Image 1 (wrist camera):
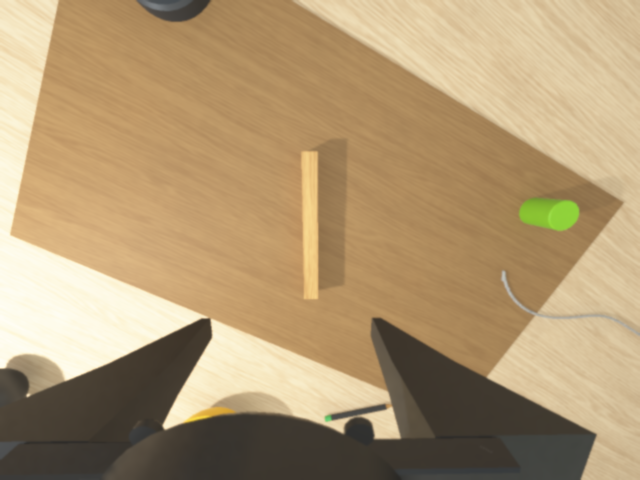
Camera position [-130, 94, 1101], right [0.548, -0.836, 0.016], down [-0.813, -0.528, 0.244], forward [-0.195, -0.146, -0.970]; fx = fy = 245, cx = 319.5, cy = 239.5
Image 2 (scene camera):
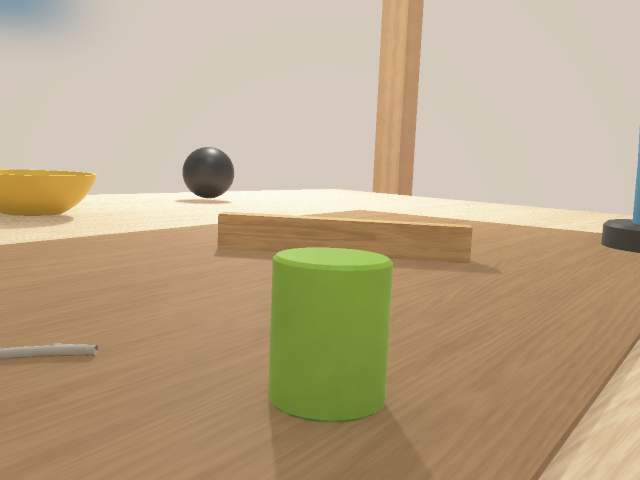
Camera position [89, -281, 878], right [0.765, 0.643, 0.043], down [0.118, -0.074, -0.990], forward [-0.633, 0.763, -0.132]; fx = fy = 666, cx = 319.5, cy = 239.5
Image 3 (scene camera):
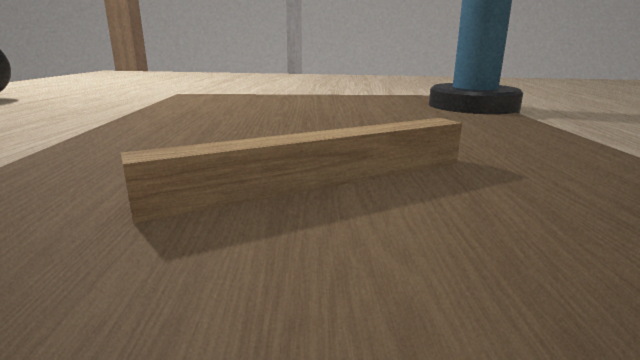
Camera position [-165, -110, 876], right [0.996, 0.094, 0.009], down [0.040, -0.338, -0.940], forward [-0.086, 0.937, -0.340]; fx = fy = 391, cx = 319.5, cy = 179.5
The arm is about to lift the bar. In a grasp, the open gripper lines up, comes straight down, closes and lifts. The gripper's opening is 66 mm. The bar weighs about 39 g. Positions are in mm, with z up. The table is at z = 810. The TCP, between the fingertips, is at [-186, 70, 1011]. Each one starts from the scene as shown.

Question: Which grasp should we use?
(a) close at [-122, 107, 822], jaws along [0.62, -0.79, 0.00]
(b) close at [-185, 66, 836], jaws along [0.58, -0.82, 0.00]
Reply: (a)
